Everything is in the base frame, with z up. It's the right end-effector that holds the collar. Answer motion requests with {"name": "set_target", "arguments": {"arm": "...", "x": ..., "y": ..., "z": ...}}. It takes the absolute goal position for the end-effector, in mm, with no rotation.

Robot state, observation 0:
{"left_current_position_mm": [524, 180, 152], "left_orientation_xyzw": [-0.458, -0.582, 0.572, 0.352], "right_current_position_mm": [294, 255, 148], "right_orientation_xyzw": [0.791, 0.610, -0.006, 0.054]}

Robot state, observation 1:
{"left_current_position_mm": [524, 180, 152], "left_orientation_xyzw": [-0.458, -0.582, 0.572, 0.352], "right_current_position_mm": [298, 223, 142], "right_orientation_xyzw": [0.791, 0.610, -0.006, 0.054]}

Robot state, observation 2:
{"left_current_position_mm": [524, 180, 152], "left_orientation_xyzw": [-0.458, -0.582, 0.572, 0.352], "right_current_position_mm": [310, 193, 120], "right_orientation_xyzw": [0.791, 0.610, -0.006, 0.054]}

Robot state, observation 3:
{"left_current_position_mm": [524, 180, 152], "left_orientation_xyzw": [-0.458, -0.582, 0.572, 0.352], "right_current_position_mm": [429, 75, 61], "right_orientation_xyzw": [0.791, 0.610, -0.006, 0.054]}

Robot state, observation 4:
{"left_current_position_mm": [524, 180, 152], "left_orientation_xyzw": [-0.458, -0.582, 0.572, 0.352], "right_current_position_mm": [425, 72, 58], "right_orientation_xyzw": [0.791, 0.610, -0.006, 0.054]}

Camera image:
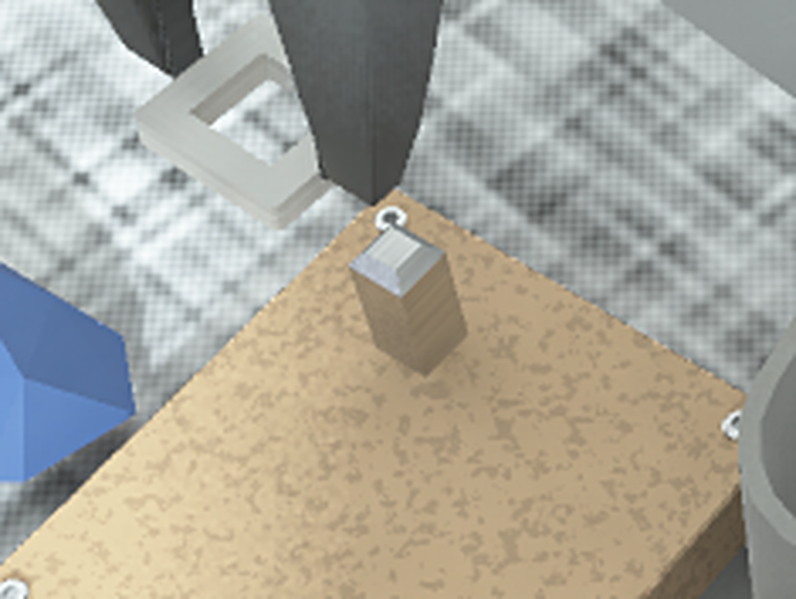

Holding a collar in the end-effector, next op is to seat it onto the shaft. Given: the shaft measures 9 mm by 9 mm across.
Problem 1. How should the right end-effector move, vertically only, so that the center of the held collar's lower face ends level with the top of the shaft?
{"name": "set_target", "arguments": {"arm": "right", "x": 425, "y": 72, "z": 38}}
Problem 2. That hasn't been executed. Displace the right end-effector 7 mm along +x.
{"name": "set_target", "arguments": {"arm": "right", "x": 432, "y": 72, "z": 58}}
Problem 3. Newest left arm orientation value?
[-0.458, -0.582, 0.572, 0.352]
